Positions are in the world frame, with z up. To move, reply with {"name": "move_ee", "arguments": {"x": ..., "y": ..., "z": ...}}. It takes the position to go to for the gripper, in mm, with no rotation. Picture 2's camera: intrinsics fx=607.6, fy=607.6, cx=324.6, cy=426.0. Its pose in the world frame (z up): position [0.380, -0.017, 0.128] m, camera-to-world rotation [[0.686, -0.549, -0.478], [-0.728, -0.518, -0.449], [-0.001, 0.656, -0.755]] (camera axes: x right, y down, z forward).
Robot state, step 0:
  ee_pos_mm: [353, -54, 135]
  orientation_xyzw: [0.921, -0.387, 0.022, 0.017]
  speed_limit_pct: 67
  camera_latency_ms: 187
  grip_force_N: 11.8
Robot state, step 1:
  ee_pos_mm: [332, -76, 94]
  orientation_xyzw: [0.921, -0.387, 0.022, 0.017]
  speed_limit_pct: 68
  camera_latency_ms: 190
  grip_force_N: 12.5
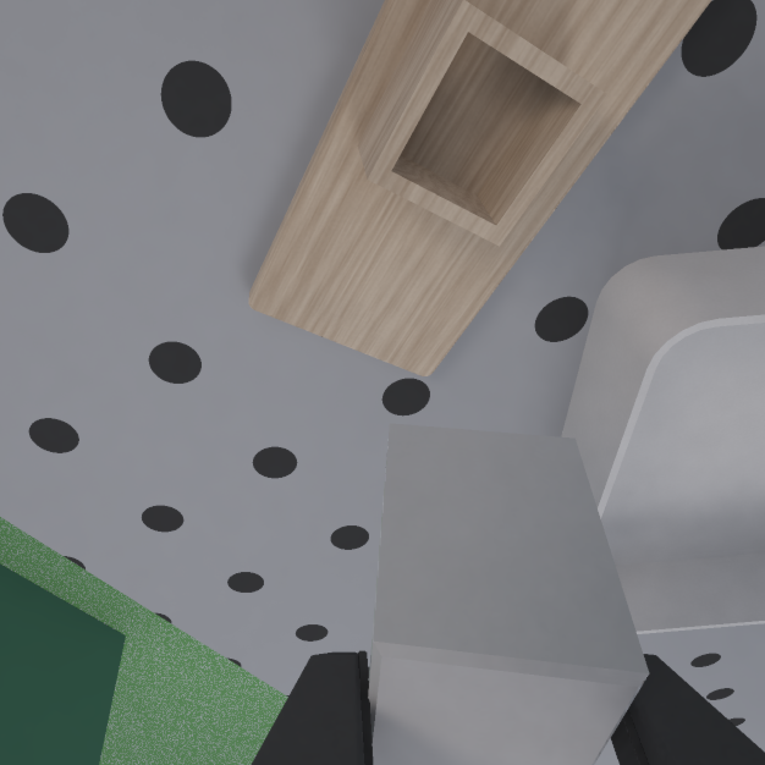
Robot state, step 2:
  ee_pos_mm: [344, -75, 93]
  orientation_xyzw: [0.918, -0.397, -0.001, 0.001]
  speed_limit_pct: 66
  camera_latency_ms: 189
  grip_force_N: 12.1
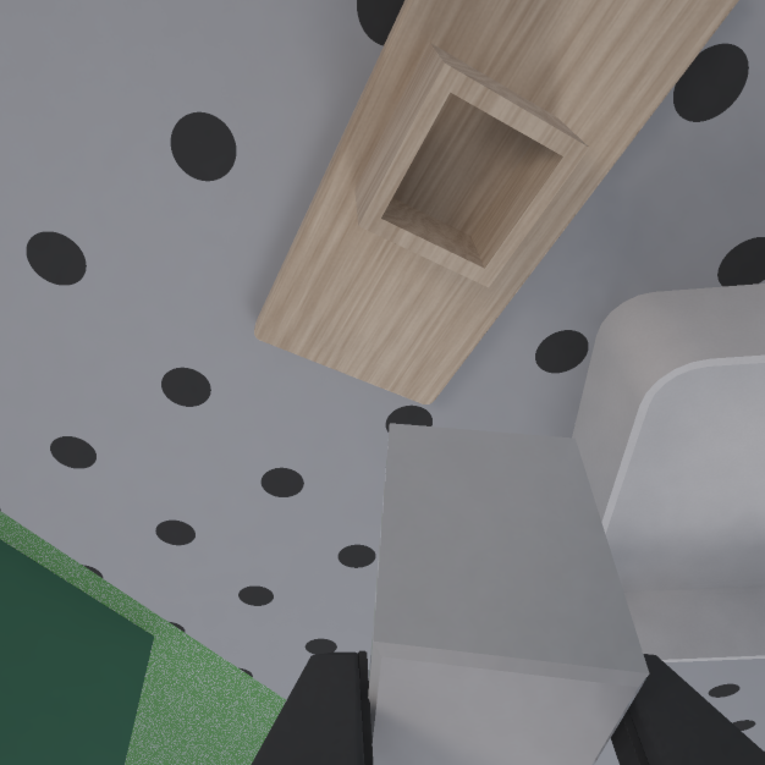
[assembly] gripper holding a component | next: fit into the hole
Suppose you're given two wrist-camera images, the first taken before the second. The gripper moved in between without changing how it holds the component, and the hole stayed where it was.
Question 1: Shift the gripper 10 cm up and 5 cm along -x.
{"name": "move_ee", "arguments": {"x": 294, "y": -75, "z": 193}}

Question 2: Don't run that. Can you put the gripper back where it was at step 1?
{"name": "move_ee", "arguments": {"x": 332, "y": -76, "z": 94}}

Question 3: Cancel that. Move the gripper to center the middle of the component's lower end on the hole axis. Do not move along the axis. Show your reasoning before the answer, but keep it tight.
Now at [344, -75, 93]
Move by [21, 6, 0]
x: 344 + 21 = 365
y: -75 + 6 = -69
z: 93 + 0 = 93
Final answer: {"name": "move_ee", "arguments": {"x": 365, "y": -69, "z": 93}}
